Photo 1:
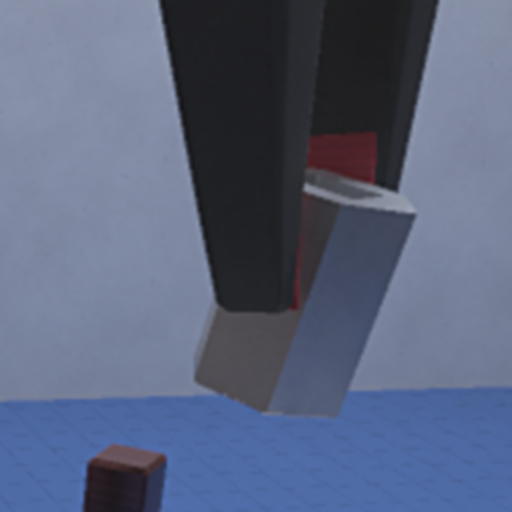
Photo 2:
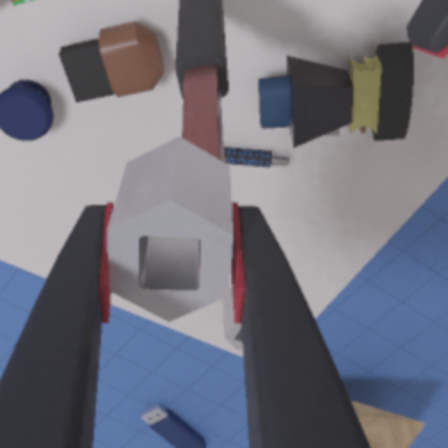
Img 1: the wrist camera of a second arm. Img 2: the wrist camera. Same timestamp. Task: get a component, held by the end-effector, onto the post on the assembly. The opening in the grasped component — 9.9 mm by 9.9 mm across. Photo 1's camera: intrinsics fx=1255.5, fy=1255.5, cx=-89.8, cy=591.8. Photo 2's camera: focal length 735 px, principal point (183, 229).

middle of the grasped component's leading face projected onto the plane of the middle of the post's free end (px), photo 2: (179, 155)
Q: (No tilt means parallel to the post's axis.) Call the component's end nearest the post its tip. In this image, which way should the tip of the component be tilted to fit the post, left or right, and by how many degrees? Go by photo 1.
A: Right, 9 degrees
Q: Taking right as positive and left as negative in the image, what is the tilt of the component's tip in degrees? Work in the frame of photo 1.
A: -9°
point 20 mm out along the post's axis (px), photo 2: (204, 280)
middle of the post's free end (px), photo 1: (128, 455)
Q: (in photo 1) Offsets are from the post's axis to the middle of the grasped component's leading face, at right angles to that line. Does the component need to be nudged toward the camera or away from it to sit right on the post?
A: Away from it
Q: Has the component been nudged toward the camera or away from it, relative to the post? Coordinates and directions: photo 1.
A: Toward it
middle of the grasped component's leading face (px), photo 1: (263, 387)
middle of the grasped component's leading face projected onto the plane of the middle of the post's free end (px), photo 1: (248, 475)
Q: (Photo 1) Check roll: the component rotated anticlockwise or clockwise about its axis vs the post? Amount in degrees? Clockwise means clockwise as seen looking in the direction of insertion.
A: clockwise, 13°
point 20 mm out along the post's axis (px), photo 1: (144, 319)
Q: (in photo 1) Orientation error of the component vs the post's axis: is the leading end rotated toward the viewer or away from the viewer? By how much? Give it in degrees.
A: away, 3°
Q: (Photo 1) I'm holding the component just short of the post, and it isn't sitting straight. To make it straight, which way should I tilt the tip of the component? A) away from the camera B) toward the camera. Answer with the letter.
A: B
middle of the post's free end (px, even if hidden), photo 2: (204, 219)
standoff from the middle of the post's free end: 13 mm
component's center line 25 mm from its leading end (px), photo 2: (170, 255)
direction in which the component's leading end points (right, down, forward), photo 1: [-0.19, 0.85, 0.50]
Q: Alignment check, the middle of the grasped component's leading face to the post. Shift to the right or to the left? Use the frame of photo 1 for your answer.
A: left
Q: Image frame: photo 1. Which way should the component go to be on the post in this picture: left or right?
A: left
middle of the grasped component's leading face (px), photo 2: (177, 191)
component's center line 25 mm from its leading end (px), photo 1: (326, 206)
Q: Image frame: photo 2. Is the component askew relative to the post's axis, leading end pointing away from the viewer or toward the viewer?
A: away
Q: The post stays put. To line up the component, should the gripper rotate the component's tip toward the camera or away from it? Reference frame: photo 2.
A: Rotate the tip 10° toward the camera.
